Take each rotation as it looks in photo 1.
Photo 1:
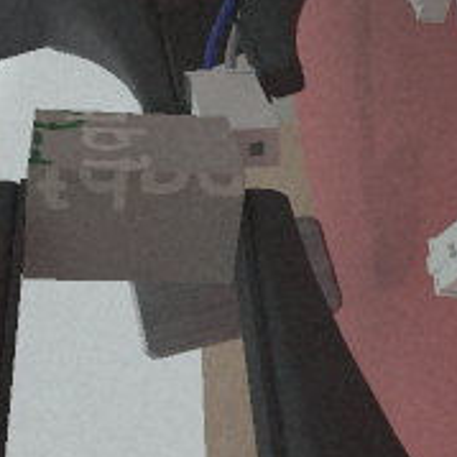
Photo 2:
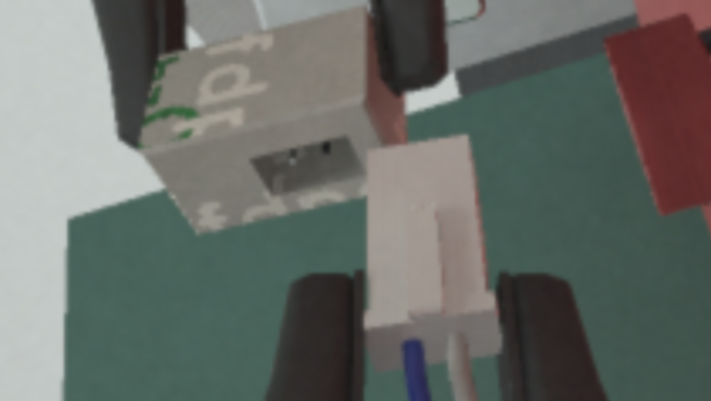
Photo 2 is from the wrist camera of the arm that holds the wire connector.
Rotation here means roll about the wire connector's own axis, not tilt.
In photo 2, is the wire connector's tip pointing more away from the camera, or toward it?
away

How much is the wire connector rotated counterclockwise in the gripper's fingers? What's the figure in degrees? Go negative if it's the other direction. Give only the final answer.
-13
